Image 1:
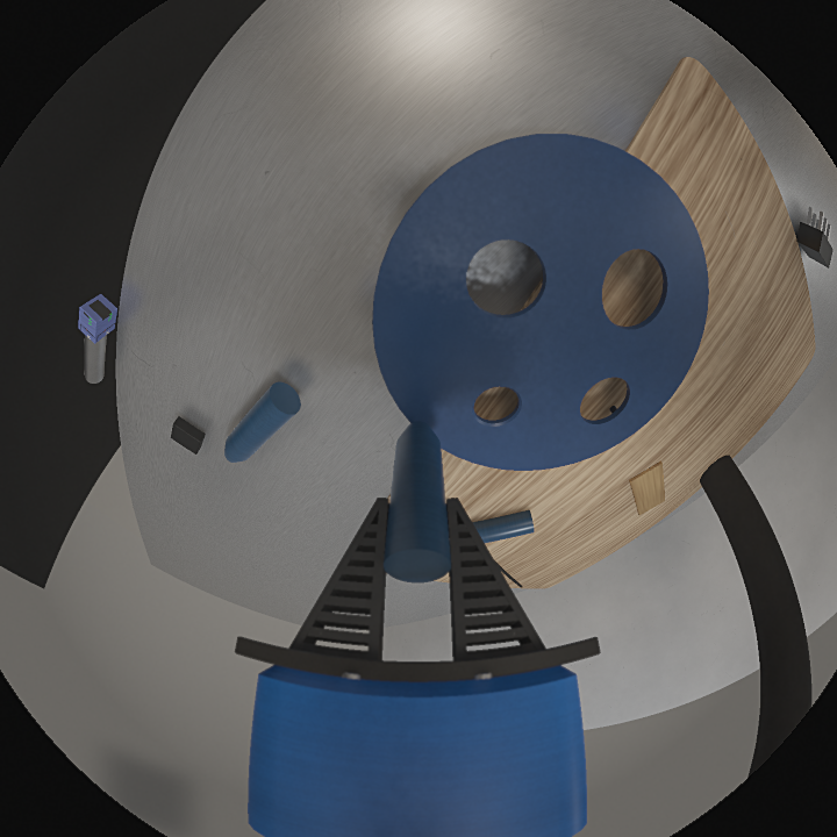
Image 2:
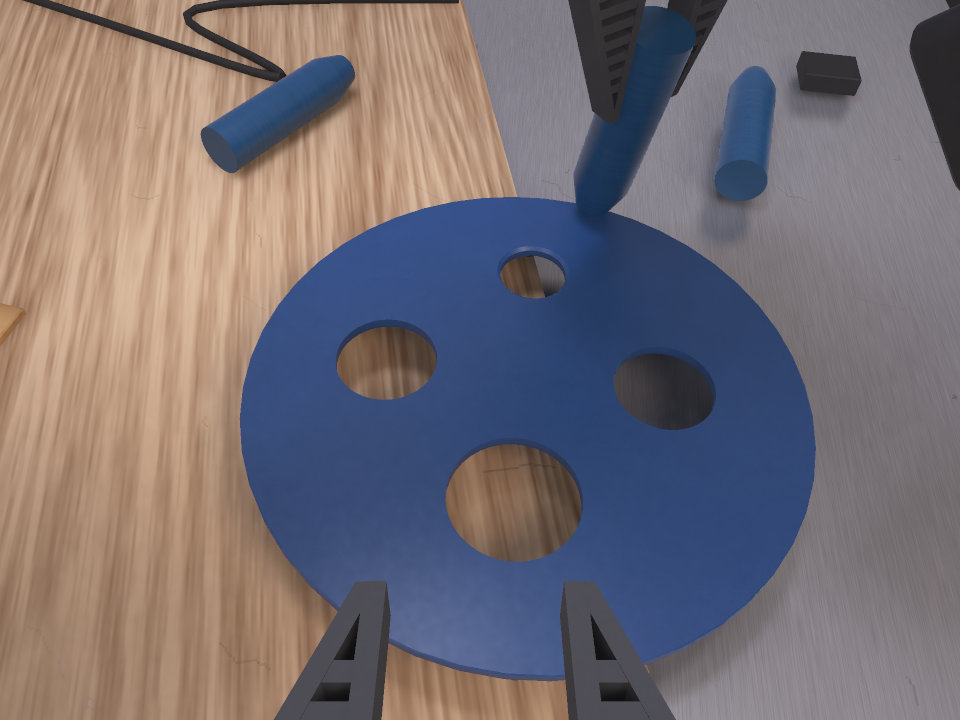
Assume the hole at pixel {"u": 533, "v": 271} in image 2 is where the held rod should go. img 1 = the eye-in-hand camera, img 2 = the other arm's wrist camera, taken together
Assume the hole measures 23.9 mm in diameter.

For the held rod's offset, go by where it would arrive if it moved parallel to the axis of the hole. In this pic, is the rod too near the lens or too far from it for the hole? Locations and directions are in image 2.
Too far
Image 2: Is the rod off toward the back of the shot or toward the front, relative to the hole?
Toward the back
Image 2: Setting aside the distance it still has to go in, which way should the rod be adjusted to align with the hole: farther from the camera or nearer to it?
Nearer
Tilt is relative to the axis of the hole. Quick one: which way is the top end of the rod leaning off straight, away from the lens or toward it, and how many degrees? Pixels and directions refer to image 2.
Toward the lens, 7°
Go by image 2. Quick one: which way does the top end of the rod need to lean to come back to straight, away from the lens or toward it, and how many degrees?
Away from the lens, 7°
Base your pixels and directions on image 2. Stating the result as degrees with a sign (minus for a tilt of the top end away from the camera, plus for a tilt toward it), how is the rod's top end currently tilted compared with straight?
+7°
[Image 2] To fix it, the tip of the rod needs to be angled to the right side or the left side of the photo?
It needs to be angled to the right side.
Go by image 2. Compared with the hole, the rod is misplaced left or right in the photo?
Right
